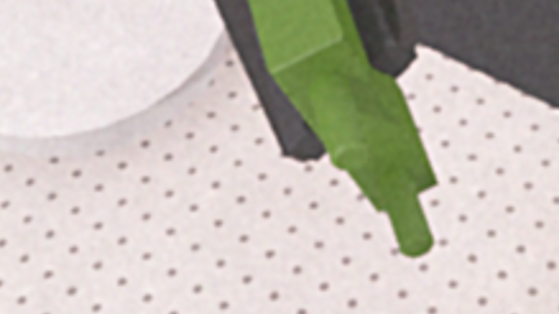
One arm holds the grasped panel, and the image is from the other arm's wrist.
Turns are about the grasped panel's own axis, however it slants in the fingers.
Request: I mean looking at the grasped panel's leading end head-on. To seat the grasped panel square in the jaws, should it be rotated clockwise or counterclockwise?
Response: counterclockwise
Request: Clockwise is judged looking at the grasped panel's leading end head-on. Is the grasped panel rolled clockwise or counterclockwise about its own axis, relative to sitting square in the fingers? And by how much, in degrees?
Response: 26.3° clockwise
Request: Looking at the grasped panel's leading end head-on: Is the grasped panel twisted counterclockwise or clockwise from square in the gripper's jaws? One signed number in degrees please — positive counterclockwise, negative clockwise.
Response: -26.3
